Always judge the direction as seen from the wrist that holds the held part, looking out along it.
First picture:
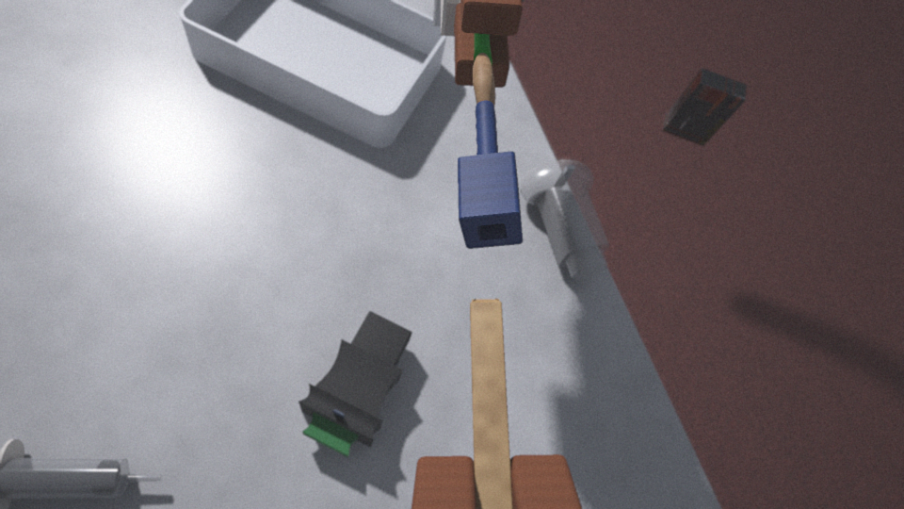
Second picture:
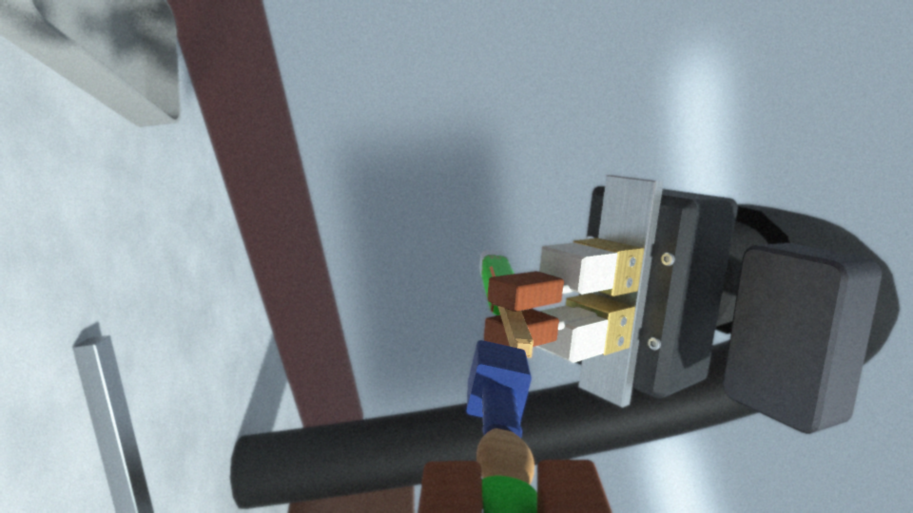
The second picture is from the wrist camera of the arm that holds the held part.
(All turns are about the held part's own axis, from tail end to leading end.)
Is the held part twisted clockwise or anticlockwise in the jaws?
Clockwise
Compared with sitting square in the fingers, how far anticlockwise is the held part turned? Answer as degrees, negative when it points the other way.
-14
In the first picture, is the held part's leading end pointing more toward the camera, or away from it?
Toward
